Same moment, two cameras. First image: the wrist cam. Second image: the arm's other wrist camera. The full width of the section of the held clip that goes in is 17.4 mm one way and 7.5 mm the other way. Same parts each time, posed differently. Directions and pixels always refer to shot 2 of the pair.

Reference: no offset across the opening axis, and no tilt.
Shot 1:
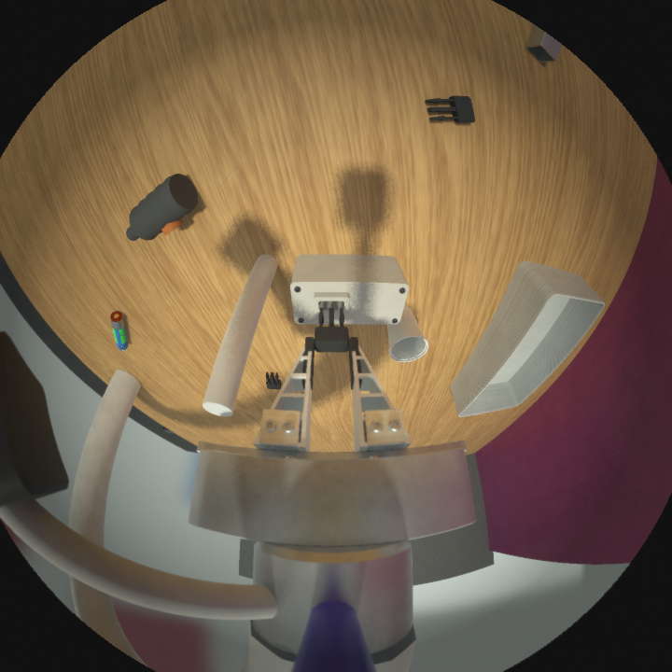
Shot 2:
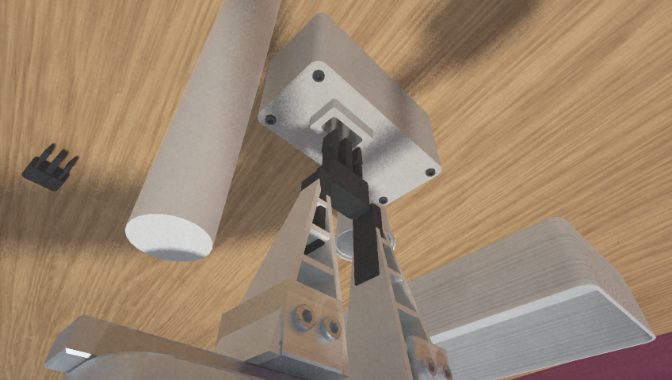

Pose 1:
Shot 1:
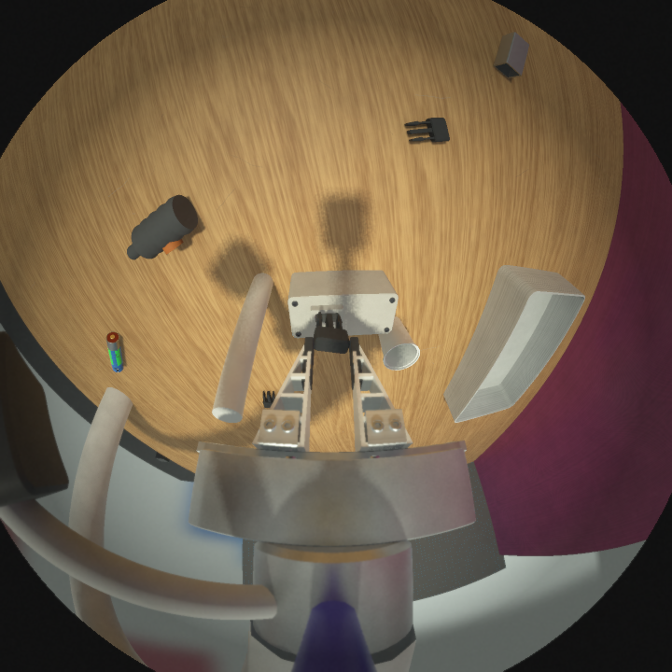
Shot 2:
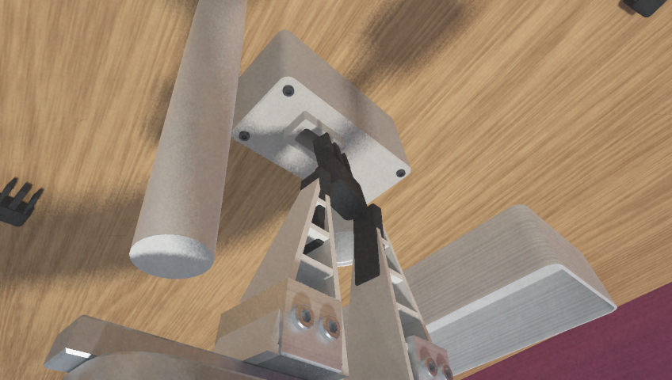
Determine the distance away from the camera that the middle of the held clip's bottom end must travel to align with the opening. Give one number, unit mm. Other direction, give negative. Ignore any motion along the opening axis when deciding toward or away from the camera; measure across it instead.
+4.9
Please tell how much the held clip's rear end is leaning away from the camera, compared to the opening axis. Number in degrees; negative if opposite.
-3
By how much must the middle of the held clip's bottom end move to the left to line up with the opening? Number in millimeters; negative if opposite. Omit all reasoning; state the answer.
+6.0
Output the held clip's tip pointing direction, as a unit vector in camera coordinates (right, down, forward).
[-0.18, -0.67, 0.72]

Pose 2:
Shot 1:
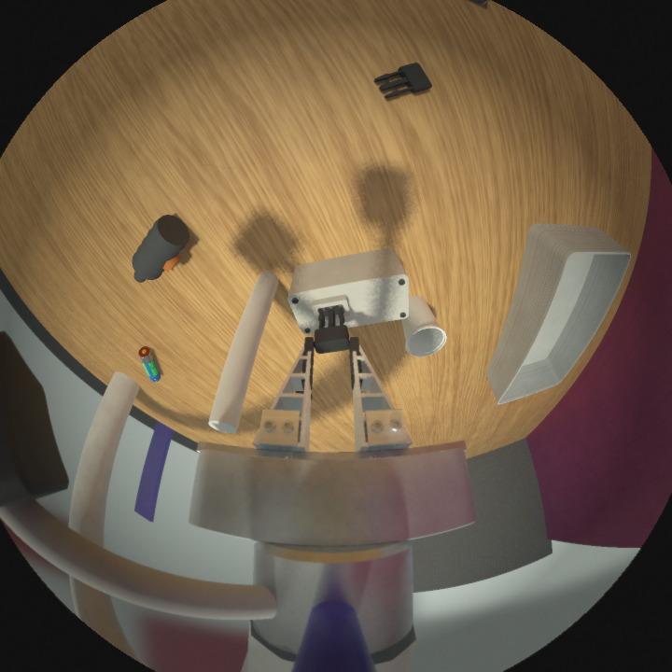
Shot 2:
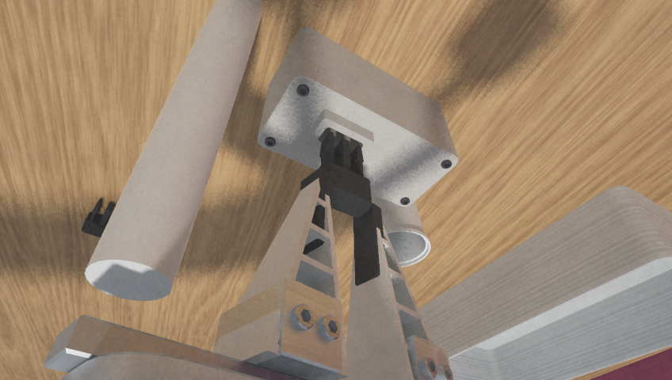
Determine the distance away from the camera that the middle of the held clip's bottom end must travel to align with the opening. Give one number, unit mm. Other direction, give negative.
-0.3
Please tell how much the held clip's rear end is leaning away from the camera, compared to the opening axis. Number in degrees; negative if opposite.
0
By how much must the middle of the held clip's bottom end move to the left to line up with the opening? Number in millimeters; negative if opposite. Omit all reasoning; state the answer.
+0.2
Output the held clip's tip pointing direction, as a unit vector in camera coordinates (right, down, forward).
[-0.01, -0.72, 0.69]

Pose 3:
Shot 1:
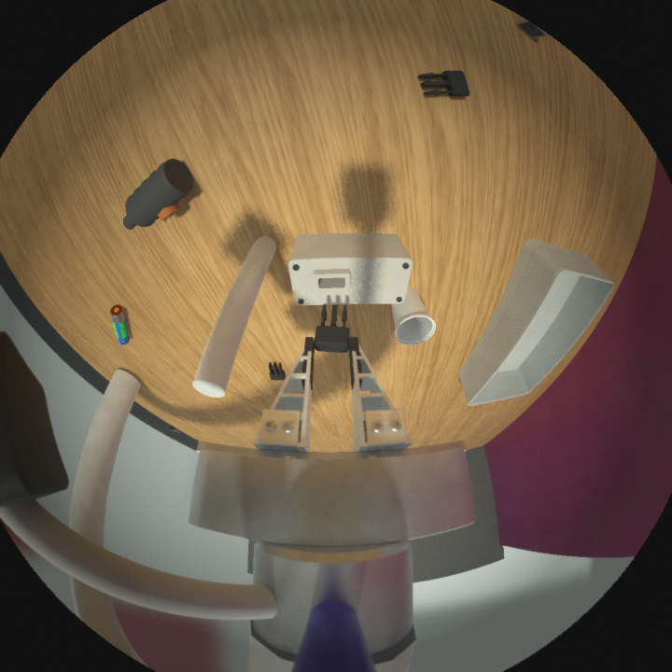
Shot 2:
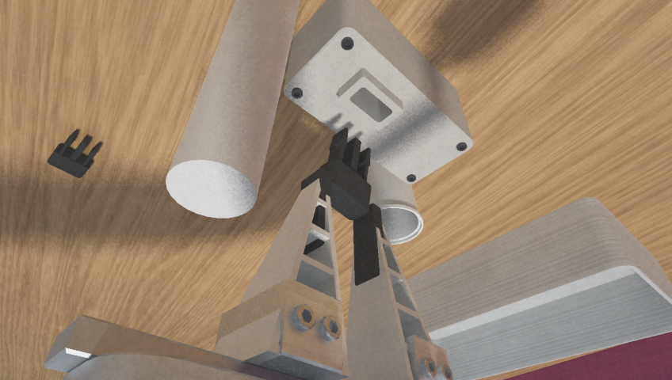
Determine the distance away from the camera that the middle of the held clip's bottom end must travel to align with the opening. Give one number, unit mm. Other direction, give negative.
-10.4
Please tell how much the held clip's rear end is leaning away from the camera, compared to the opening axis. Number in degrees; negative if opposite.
0
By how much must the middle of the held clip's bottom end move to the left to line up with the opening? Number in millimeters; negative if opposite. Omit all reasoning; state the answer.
-8.7
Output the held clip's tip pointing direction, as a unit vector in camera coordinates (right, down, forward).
[0.14, -0.75, 0.65]

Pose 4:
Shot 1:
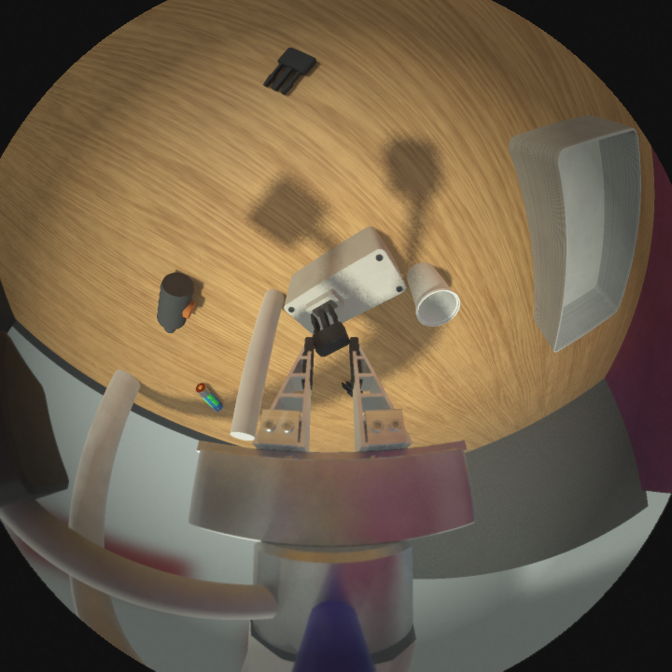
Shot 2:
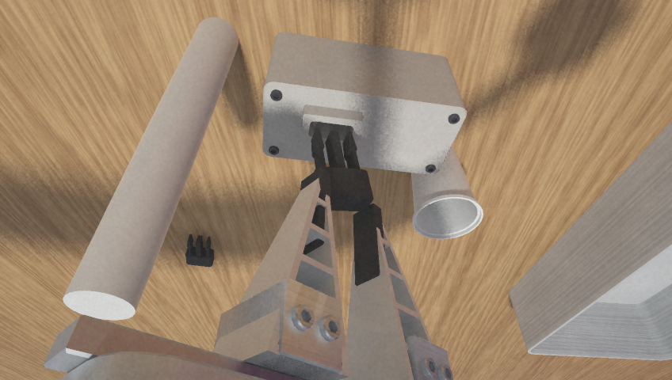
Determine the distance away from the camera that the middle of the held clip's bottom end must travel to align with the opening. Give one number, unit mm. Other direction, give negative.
+2.6
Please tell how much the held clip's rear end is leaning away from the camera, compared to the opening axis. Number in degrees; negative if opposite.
+9
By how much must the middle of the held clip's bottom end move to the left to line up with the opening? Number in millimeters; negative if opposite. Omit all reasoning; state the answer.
+0.3
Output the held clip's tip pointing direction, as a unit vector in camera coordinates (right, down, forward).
[-0.16, -0.83, 0.54]

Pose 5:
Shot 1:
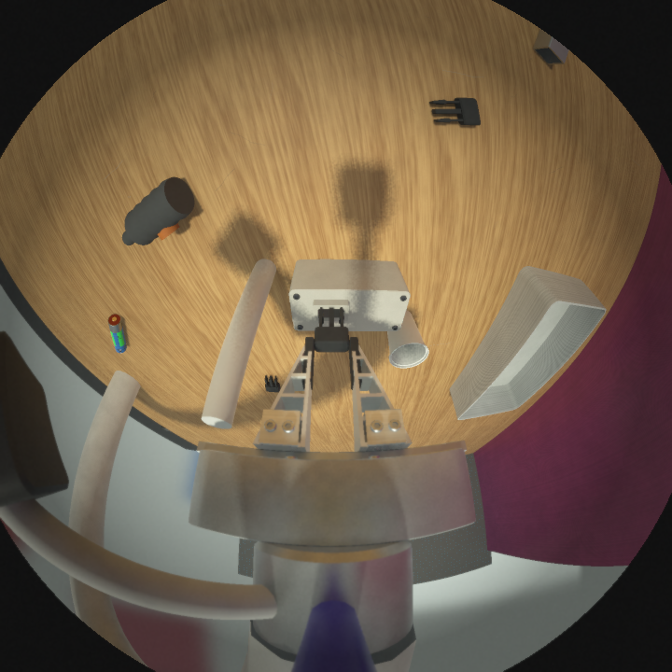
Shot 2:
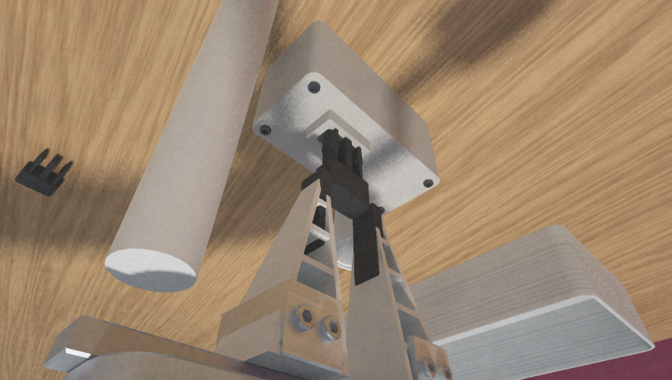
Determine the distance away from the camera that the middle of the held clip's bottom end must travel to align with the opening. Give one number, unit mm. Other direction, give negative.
+1.5
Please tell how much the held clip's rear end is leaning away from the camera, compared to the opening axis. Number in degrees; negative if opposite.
0
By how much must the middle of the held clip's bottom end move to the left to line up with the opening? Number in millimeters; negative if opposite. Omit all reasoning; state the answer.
+1.8
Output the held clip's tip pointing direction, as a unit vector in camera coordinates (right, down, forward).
[0.00, -0.75, 0.67]
